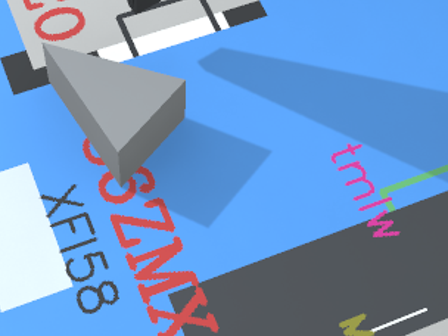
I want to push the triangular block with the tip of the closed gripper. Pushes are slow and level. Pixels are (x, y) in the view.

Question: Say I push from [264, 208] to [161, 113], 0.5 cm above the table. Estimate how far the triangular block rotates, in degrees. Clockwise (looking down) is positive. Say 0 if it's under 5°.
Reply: -18
